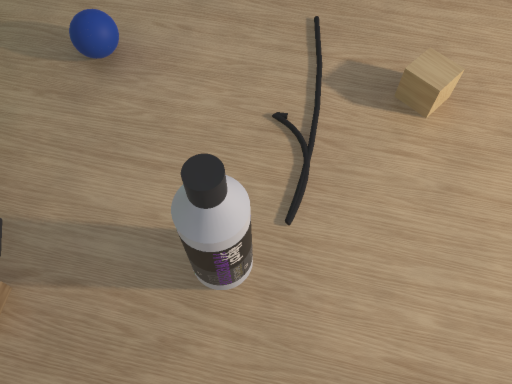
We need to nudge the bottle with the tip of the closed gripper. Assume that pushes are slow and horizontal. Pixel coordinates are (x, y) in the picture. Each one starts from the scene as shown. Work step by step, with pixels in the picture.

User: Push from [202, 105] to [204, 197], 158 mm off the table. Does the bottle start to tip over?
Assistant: Center of mass: [216, 232]
The push is 158 mm up, and the edge of the base is 29 mm past the center of mass.
Tipping takes table friction over about 0.2, and most tables have more.
Answer: Yes

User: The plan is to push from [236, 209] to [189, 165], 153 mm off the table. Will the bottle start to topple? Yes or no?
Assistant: Center of mass: [216, 232]
The push is 153 mm up, and the edge of the base is 29 mm past the center of mass.
Tipping takes table friction over about 0.2, and most tables have more.
Answer: Yes
